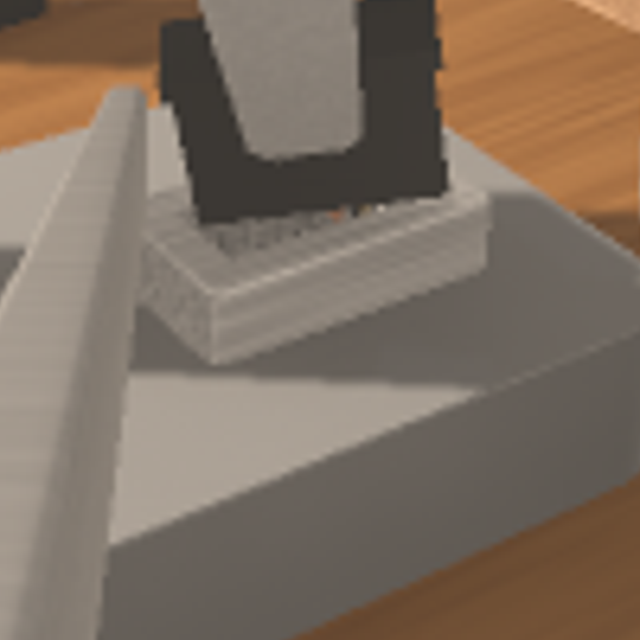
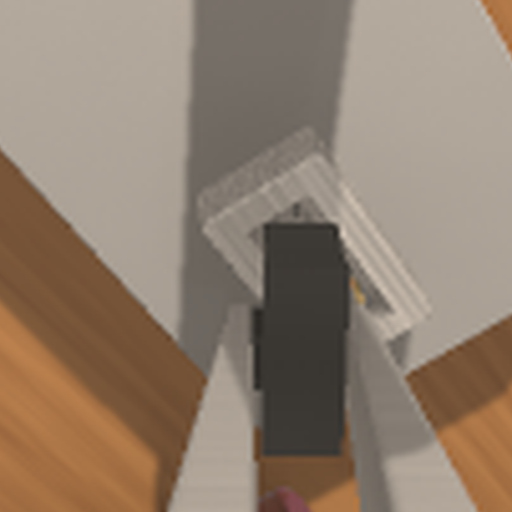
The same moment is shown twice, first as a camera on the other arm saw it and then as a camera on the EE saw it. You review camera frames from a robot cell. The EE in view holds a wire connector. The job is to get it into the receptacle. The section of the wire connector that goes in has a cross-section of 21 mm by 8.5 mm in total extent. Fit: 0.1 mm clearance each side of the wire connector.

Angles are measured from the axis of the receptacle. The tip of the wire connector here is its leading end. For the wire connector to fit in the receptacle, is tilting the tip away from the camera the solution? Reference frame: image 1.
No
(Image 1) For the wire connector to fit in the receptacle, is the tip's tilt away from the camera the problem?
Yes
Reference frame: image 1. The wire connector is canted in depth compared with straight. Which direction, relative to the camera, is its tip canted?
Away from the camera
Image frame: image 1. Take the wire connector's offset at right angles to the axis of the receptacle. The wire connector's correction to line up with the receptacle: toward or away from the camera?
Away
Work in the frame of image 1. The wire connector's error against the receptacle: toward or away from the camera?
Toward
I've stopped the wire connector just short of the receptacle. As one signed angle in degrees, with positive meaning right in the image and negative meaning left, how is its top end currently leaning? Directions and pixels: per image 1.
-9.9°
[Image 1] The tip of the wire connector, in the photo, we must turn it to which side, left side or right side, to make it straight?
left
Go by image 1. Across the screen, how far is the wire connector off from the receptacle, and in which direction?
1.4 mm to the right
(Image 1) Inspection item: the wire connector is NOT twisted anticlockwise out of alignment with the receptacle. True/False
True
